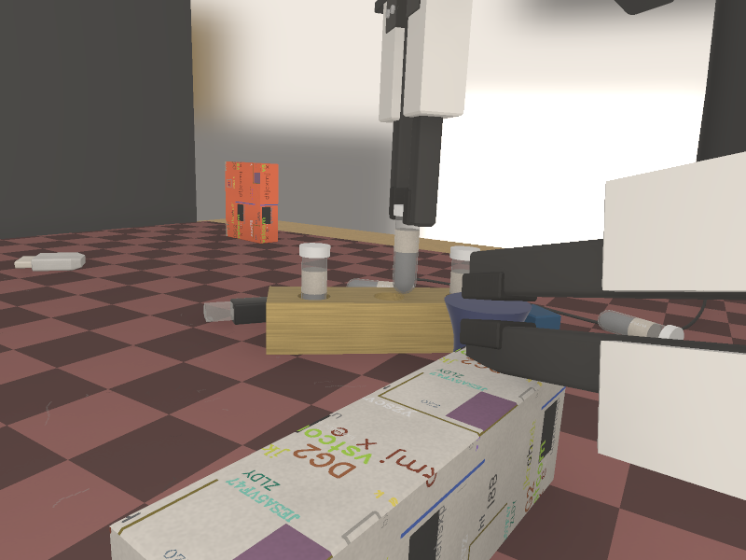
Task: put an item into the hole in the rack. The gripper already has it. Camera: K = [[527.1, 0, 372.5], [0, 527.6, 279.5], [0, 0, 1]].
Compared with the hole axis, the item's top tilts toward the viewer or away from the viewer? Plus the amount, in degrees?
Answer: 0°
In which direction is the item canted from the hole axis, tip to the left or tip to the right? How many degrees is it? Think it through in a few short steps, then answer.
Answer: Tip at x=403, y=293
30 mm back along its center line: x=406, y=236
If it were straight, that would be at x=406, y=236
The difference has a component of 0.0 px to the left
At about 1.94 px/mm, that's 0.0 / 1.94 = 0.0 mm
Its top leans asin(0.0 / 30) = 0° that way
=> 0°
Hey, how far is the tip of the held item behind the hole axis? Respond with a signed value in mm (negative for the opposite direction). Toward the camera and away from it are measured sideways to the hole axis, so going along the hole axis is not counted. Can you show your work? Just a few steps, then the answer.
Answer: Tip at x=403, y=293, hole at x=389, y=296
Gap along the axis ≈ 0.2 mm
Pushed straight in, it lands at x=403, y=293
Its miss has a component of 3.9 px away from the viewer
Scale that way ≈ 0.46 px/mm
Offset = 3.9 / 0.46 = 8.5 mm
=> 8.5
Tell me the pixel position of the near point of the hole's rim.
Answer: x=388, y=300
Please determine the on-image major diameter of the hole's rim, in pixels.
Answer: 32 px
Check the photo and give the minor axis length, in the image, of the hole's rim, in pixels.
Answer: 8 px
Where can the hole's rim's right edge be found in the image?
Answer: x=405, y=297
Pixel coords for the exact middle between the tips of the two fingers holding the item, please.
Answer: x=410, y=221
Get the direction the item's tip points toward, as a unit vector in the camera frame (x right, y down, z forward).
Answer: [-0.04, 0.98, 0.22]
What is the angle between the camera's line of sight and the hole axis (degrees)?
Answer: 76°
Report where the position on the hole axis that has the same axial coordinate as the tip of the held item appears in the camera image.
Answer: x=389, y=296
